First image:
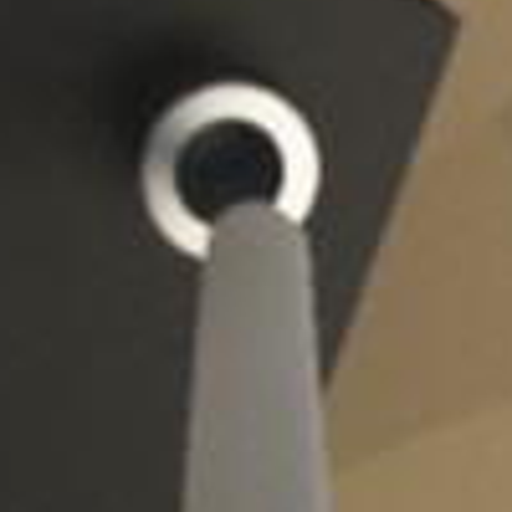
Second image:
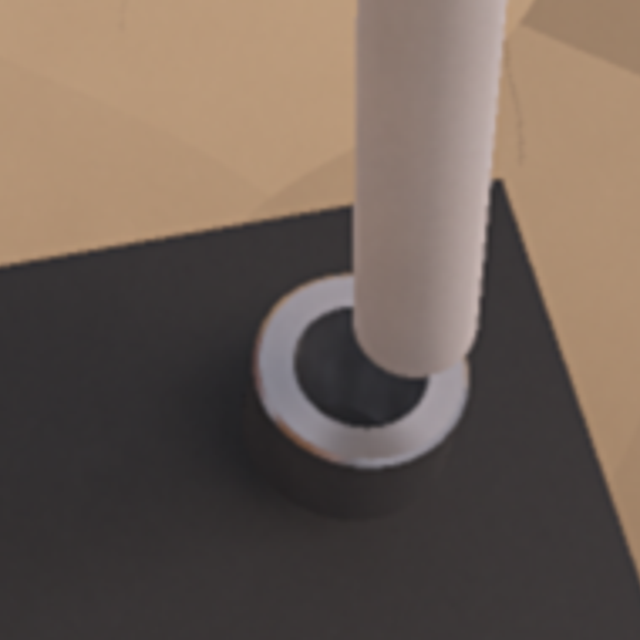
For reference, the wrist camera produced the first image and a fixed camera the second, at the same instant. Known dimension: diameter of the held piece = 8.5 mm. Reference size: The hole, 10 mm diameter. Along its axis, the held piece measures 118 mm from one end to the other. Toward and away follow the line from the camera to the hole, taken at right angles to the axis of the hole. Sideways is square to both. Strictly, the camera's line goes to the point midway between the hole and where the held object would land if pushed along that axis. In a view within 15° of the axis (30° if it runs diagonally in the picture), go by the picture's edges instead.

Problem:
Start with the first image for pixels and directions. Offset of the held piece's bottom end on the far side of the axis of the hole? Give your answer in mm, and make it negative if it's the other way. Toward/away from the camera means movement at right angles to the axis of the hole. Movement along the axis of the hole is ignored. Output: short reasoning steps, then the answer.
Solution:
The first image: leading end at [255, 253], hole at [230, 173]
The second image: leading end at [414, 320], hole at [361, 366]
Let g be the gap along the axis, d the offset away from the first image's camera, and s the offset to the right in the first image
s ≈ -1.0 mm
In the first image it looks 6.5 mm out along the axis: 0.29 g + 0.96 d + 0.01 s = 6.5
In the second image it looks 4.1 mm out along the axis: 0.46 g - 0.23 d + 0.86 s = 4.1
Solving: g = 12.3 mm, d = 3.1 mm
Answer: 3.1
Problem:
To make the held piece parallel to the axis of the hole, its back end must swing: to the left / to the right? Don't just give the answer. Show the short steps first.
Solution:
Leading end at [255, 253]
30 mm back along its center line: [255, 397]
If it were straight, that would be at [320, 392]
The difference has a component of 60.6 px to the left
At about 15.14 px/mm, that's 60.6 / 15.14 = 4.0 mm
Its back end leans asin(4.0 / 30) = 8° that way, so its leading end points to the right
Answer: Right
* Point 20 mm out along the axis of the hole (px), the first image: [264, 243]
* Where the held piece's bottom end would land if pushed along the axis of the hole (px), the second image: [392, 396]
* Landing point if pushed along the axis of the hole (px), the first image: [235, 210]
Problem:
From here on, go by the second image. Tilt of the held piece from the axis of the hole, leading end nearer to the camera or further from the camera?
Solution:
Further
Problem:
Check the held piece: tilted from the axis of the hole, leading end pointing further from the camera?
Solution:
Yes
